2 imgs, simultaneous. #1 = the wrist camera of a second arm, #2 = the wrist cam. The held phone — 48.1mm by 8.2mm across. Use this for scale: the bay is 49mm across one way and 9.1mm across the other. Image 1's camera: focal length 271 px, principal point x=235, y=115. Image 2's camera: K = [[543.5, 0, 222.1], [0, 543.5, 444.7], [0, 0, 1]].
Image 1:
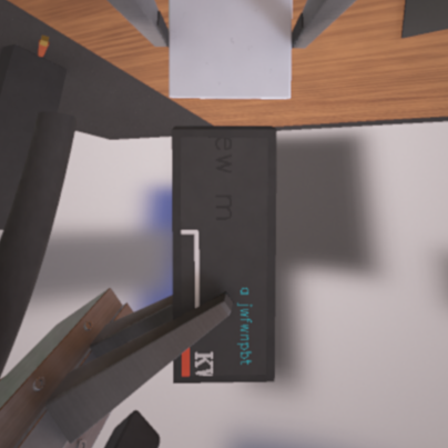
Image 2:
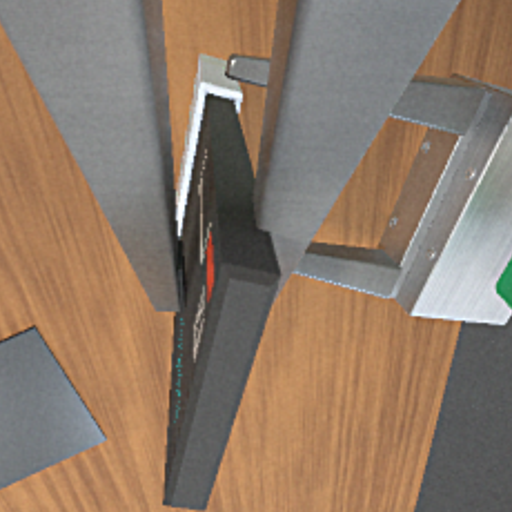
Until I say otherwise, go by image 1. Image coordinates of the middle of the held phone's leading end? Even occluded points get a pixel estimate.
x=224, y=125
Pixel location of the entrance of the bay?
x=230, y=98
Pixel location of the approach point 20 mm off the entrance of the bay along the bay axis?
x=229, y=140
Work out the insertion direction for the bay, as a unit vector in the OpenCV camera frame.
[0.01, -1.00, -0.05]
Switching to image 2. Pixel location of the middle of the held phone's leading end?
x=203, y=180
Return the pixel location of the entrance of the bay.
x=203, y=176
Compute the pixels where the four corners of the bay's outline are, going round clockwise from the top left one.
x=206, y=92, x=233, y=99, x=202, y=247, x=178, y=242
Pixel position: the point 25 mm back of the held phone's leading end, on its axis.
x=204, y=205
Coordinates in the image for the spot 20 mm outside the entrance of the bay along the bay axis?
x=204, y=194
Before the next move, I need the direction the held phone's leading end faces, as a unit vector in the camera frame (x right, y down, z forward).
[-0.04, -0.67, 0.74]
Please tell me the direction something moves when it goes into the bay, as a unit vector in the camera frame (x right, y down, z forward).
[-0.03, -0.66, 0.75]
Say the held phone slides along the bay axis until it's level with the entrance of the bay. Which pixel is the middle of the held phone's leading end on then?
x=203, y=168
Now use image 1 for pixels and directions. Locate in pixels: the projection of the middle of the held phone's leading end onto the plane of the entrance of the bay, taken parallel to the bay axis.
x=224, y=98
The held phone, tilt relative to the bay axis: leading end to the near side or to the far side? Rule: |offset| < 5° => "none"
none
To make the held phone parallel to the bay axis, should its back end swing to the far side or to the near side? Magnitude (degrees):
0.3° to the far side
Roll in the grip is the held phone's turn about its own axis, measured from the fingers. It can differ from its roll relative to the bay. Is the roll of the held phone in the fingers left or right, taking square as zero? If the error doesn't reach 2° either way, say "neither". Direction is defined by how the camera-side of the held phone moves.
right
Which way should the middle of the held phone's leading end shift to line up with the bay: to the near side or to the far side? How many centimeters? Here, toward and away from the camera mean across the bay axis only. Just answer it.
0.06 cm to the near side
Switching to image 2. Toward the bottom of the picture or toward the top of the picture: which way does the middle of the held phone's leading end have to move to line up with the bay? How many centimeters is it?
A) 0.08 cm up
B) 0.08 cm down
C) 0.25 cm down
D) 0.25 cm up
C
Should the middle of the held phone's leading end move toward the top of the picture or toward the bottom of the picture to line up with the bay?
down
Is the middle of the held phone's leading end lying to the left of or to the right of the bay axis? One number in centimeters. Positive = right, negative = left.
0.00
